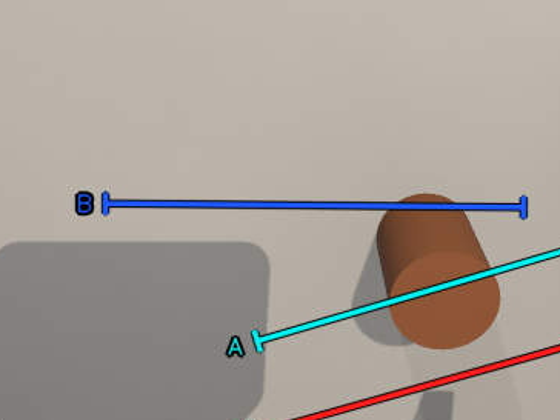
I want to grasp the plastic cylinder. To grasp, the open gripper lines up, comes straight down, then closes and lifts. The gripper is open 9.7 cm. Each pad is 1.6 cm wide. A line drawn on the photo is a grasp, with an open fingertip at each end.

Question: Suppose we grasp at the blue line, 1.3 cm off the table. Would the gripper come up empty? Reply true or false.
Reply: true
